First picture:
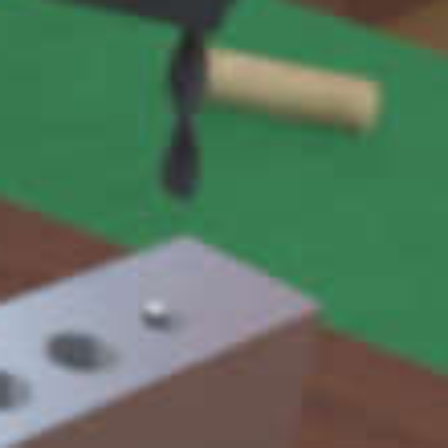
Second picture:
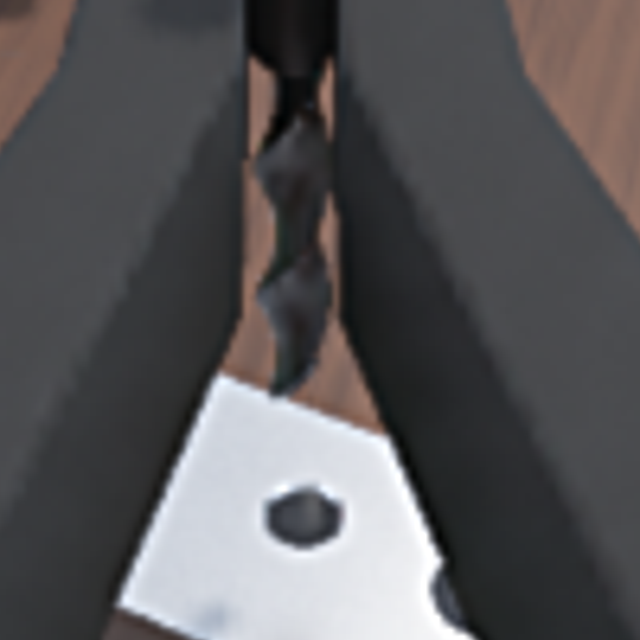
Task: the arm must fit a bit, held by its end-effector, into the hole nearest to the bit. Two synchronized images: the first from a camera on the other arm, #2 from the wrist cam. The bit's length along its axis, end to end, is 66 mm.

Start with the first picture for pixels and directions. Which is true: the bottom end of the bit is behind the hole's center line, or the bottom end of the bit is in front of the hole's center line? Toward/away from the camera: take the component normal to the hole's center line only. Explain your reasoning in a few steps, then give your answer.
The first picture: lower end at [178, 194], hole at [160, 318]
The second picture: lower end at [293, 375], hole at [303, 515]
Let g be the gap along the axis, d the offset away from the first picture's camera, and s the offset to the right in the first picture
s ≈ -0.8 mm
In the first picture it looks 17.5 mm out along the axis: 0.89 g + 0.46 d = 17.5
In the second picture it looks -0.9 mm across the axis (right is positive): -0.99 d - 0.14 s = -0.9
Solving: g = 19.1 mm, d = 1.0 mm
=> behind
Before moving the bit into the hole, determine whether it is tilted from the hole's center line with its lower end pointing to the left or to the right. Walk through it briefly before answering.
Lower end at [178, 194]
20 mm back along its center line: [189, 60]
If it were straight, that would be at [202, 63]
The difference has a component of 13.9 px to the left
At about 7.39 px/mm, that's 13.9 / 7.39 = 1.9 mm
Its tail end leans asin(1.9 / 20) = 5° that way, so its lower end points to the right
=> right
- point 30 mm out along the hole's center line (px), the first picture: [196, 128]
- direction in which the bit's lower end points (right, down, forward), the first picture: [-0.02, 0.94, 0.34]
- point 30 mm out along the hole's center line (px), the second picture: [306, 271]
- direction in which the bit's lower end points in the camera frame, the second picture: [-0.01, 0.75, 0.66]
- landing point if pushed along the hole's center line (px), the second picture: [292, 523]
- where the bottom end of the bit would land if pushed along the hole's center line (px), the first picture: [156, 314]
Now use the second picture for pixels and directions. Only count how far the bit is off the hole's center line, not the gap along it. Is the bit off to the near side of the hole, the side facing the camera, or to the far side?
near
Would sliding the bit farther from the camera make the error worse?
No
